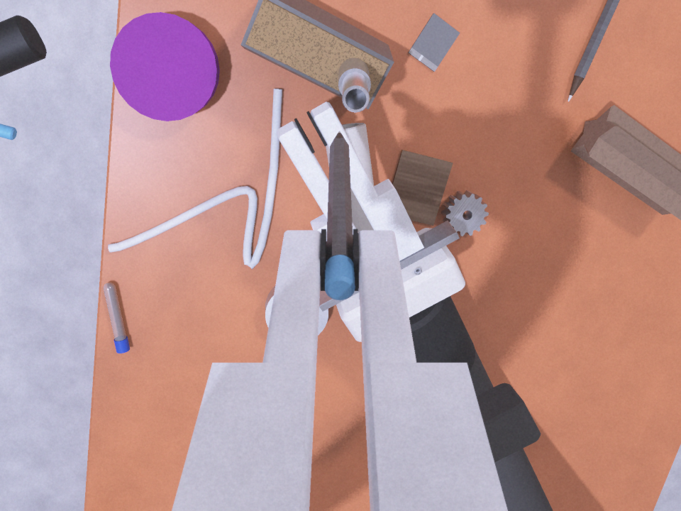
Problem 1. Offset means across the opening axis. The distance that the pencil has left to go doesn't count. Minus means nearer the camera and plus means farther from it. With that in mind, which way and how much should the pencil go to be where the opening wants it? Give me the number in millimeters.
-8.3 mm

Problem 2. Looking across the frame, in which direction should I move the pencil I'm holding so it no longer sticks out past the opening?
To the right.

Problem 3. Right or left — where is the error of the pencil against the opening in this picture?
Left

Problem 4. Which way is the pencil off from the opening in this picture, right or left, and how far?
Left, 9.0 mm
